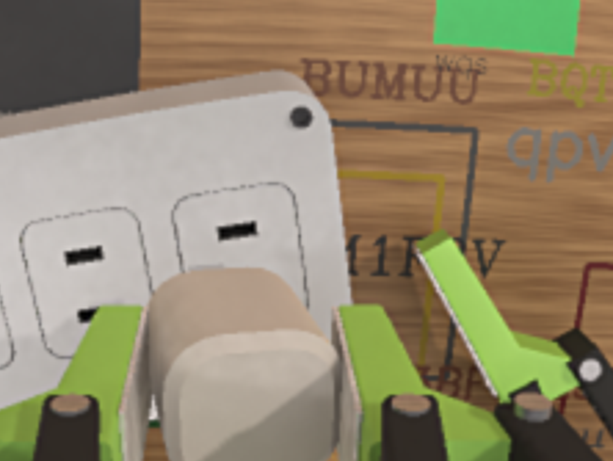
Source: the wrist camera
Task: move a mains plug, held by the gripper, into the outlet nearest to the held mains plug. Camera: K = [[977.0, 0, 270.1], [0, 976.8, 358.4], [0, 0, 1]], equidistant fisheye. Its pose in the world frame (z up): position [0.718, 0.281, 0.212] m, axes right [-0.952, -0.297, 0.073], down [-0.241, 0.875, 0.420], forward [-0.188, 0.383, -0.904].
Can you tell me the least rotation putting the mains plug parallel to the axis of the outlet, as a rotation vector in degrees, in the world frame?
[-4, 7, 0]
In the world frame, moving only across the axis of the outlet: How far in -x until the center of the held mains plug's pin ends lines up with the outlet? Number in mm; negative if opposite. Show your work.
Move right ≈ 7.5 mm, along [-0.93, -0.36, 0.00]
Move away from the camera ≈ 0.2 mm, along [-0.36, 0.93, 0.00]
x: 7.5 × -0.93 + 0.2 × -0.36 = -7.0 mm
=> 7.0
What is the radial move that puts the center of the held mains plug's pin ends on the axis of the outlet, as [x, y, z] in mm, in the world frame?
[-7.0, -2.5, 0.0]
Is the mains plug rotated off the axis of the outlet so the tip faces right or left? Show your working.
Tip at (205, 302)
30 mm back along its center line: (236, 369)
If it were straight, that would be at (208, 375)
The difference has a component of 28.5 px right
At about 6.61 px/mm, that's 28.5 / 6.61 = 4.3 mm
Its rear end leans asin(4.3 / 30) = 8° that way, so its tip points left
=> Left
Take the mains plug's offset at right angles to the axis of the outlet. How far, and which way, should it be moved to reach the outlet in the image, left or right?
7.5 mm right
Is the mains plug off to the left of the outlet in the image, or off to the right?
It's off to the left.
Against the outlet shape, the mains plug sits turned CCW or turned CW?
CW
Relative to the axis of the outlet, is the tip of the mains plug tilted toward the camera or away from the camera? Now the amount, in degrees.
Away, 1°
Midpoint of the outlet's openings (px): (241, 261)
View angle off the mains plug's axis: 22°
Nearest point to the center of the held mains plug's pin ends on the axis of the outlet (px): (247, 299)
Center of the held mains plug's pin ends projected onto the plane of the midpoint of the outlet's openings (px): (204, 263)
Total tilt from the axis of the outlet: 8°
